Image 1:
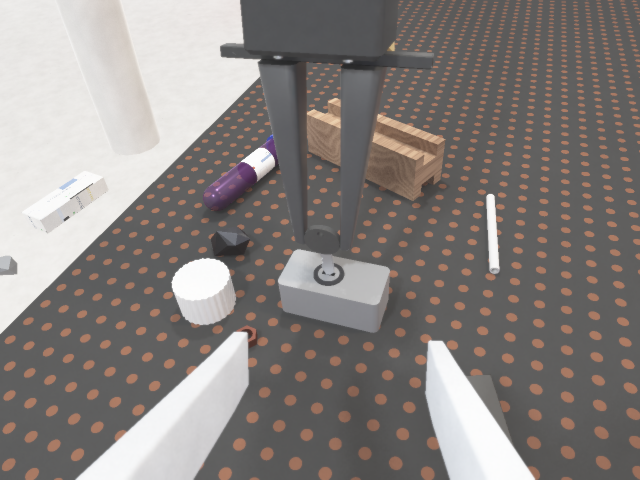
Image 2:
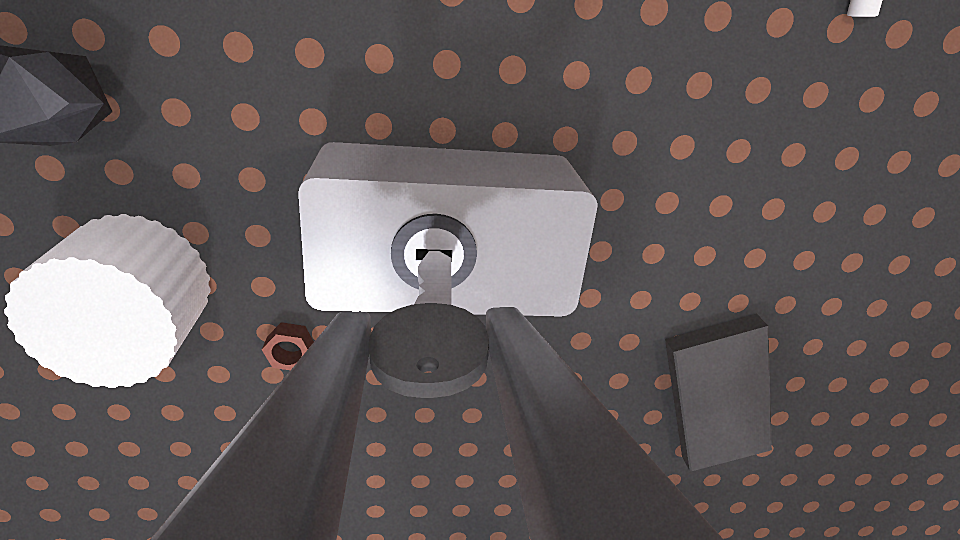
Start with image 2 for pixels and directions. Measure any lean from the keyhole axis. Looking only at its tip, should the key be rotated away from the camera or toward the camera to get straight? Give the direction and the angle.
Away from the camera, 5°
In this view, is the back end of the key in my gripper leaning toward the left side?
Yes
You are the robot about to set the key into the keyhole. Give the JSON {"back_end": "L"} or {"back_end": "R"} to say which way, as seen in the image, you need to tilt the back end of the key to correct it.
{"back_end": "R"}
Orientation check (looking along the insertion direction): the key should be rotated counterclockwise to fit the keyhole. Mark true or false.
False
